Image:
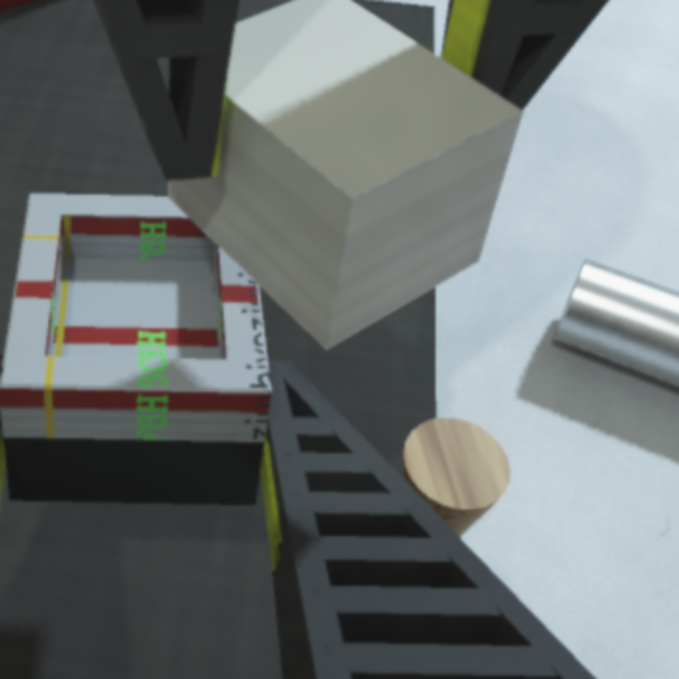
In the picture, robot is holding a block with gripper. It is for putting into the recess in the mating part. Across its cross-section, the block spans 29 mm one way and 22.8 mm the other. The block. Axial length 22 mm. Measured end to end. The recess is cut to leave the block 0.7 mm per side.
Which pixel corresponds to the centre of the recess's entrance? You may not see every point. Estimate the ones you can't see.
[137, 281]
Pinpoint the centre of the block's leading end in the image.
[317, 229]
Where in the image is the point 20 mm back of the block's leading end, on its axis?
[337, 90]
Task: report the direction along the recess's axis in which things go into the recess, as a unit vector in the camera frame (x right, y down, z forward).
[-0.02, 0.78, 0.62]
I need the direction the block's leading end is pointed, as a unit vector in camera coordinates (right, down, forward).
[0.01, 0.73, 0.68]
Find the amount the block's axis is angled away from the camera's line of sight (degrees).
47°
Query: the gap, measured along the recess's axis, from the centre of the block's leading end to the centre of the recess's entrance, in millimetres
23 mm
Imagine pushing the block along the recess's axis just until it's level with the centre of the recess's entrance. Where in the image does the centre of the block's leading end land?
[296, 366]
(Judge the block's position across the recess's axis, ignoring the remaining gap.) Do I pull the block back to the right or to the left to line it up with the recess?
left
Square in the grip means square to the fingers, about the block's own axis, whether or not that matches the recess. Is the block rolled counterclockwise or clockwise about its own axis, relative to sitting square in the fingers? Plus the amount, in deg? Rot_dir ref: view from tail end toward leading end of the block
Counterclockwise, 21°
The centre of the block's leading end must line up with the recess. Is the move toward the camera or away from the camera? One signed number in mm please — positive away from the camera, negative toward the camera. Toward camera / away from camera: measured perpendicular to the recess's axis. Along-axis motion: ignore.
+14
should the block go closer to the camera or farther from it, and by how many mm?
farther from the camera, 14 mm
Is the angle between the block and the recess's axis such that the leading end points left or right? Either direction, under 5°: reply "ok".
ok
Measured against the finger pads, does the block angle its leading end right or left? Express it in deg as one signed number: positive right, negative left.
+5
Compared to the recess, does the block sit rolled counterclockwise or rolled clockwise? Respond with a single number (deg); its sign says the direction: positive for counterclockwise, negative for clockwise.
+35
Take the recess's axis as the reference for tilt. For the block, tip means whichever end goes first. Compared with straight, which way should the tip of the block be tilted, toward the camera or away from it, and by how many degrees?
Toward the camera, 5°
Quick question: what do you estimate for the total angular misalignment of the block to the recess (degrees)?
5°
